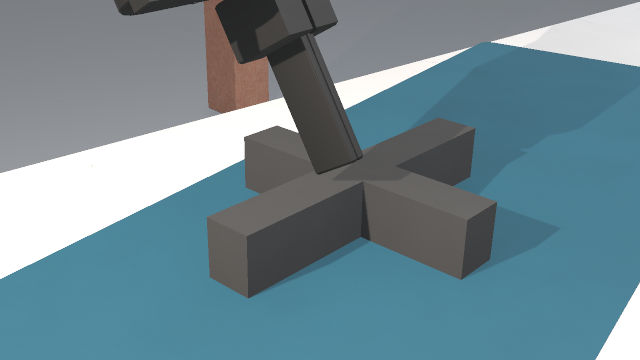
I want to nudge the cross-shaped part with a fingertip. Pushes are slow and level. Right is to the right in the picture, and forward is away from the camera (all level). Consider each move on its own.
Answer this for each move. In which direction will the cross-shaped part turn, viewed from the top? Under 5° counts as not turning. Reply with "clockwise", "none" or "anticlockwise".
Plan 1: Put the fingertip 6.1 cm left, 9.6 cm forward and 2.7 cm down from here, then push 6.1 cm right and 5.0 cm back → clockwise
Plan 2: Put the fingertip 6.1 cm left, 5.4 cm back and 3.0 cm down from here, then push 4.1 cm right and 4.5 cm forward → none
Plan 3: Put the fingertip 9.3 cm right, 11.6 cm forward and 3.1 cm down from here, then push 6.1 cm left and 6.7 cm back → none
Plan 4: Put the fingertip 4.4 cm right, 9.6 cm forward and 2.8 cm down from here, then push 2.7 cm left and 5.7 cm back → clockwise
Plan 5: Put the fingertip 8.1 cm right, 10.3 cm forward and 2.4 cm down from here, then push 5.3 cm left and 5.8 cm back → none
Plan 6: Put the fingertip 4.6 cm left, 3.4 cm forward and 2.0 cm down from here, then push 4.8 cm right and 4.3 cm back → anticlockwise
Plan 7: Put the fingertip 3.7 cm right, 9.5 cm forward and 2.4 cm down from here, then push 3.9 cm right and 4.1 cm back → clockwise
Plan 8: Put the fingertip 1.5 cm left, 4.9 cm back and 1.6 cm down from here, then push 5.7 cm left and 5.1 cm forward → clockwise
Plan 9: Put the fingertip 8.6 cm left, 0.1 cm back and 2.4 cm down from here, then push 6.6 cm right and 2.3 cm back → anticlockwise
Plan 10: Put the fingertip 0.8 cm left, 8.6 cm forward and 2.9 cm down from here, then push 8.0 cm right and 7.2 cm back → clockwise
